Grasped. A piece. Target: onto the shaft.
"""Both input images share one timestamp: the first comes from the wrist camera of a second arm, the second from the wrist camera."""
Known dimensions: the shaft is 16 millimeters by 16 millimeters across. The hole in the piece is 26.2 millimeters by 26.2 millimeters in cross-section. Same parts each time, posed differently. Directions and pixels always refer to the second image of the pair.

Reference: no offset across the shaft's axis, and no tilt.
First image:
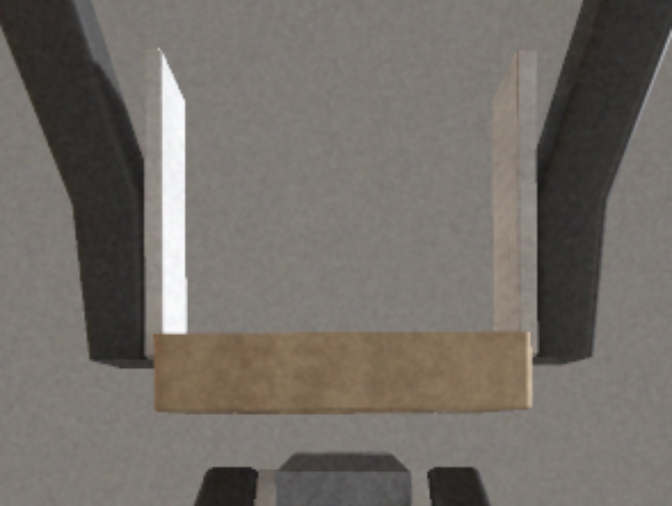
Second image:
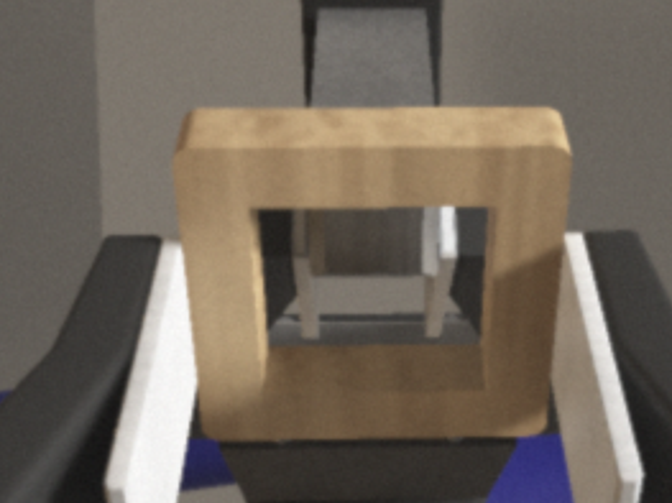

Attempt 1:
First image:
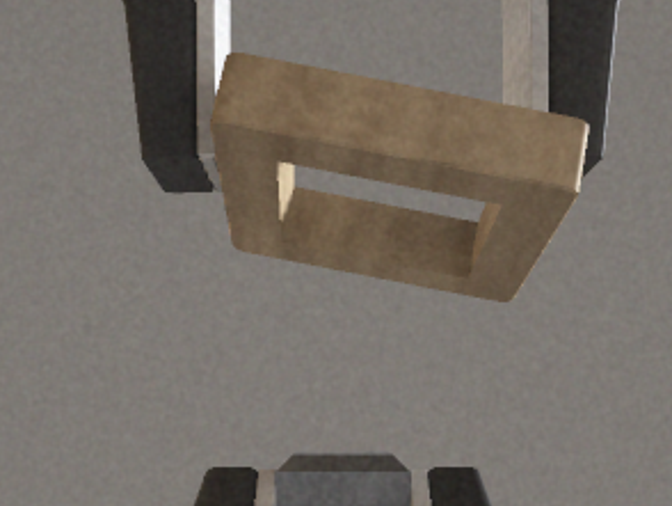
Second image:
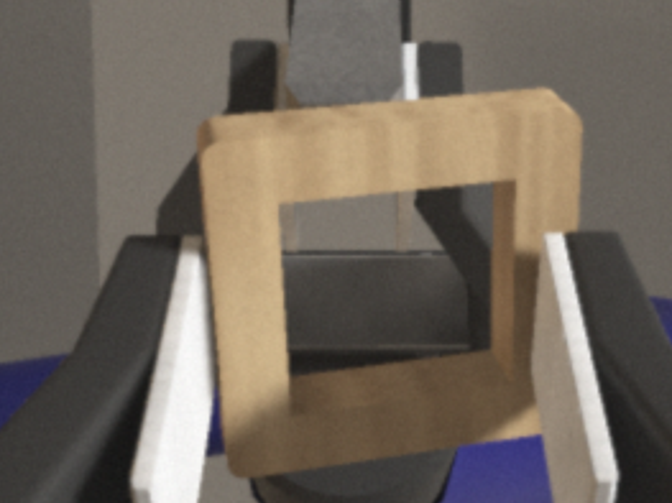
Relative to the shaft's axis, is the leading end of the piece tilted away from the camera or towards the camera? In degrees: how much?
away, 11°
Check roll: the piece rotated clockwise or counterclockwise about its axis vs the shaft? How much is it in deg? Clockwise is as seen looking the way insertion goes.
0°
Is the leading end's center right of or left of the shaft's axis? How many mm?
right, 5 mm
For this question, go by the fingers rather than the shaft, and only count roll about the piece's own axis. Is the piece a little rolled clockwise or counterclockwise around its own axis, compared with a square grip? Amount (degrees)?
counterclockwise, 1°
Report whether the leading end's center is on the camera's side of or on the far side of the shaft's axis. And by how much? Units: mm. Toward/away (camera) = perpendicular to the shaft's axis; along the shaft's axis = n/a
0 mm
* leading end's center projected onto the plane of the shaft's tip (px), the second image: (383, 141)
